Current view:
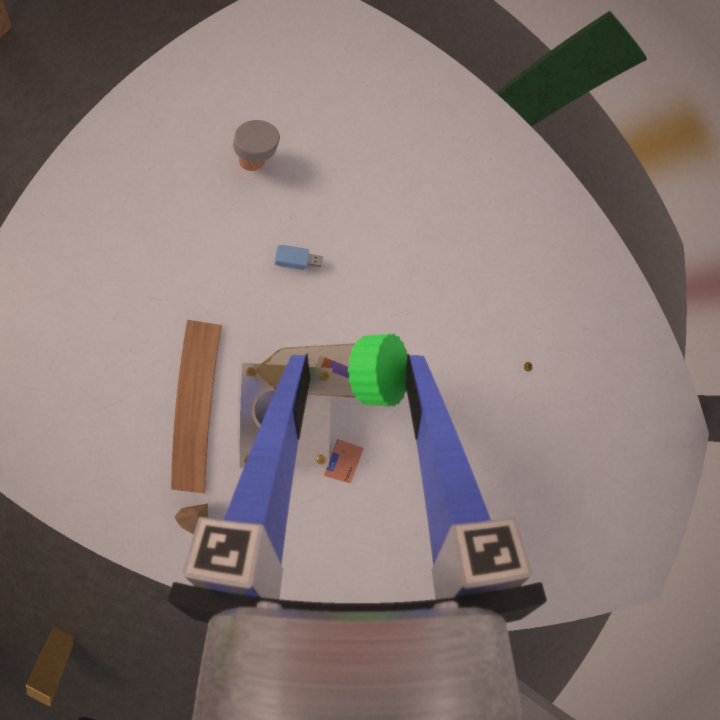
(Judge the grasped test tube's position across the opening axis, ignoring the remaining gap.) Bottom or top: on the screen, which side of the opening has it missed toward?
top
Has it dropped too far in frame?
No
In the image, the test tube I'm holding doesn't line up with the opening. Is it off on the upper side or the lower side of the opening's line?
upper
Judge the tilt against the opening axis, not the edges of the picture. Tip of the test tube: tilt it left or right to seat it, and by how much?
Right by 34°
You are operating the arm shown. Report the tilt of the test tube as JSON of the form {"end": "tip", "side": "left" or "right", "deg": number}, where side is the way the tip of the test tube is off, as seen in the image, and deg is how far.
{"end": "tip", "side": "left", "deg": 34}
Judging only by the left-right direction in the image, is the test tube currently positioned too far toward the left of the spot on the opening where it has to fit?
Yes
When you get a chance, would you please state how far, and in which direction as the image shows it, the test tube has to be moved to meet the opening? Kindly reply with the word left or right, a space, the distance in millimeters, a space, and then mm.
right 11.4 mm
